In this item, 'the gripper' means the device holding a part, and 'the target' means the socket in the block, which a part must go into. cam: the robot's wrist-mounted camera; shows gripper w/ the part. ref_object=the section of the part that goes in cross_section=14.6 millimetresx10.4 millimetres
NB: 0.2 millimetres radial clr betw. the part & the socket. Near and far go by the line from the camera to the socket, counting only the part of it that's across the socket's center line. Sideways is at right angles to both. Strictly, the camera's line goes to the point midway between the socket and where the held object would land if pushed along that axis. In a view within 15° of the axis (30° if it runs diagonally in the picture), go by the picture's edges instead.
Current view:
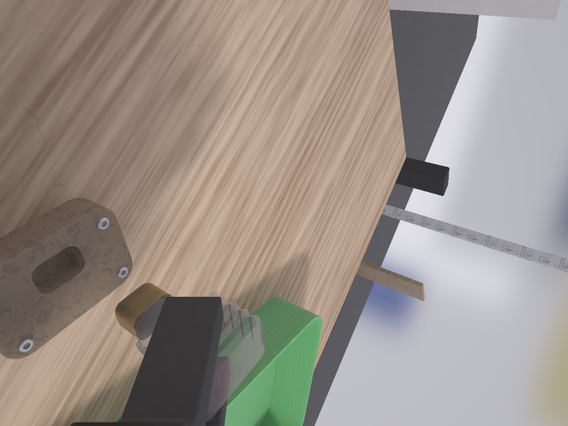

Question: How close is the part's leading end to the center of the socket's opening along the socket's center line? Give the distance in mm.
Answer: 16.7 mm
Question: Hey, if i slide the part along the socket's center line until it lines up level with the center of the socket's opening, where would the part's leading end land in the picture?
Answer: [102, 283]
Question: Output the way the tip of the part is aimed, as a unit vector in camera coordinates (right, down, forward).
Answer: [-0.82, -0.32, 0.47]
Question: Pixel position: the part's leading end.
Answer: [135, 303]
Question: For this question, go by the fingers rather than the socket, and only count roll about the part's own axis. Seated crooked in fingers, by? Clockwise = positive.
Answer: -3°
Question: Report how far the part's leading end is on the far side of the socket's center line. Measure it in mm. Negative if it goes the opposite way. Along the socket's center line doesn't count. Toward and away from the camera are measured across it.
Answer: +17.1
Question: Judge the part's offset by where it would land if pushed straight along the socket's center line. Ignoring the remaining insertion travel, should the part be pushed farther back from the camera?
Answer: No.
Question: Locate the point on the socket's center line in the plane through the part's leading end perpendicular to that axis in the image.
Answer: [94, 291]
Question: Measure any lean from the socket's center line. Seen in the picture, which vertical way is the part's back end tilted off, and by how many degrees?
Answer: Down, 2°
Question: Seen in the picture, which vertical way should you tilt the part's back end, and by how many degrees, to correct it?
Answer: Up, 2°
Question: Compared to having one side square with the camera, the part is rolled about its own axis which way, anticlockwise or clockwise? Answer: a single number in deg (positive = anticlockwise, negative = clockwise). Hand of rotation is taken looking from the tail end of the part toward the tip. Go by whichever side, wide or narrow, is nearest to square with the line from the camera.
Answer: -22
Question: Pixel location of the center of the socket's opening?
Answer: [59, 269]
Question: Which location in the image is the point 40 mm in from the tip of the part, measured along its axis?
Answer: [231, 367]
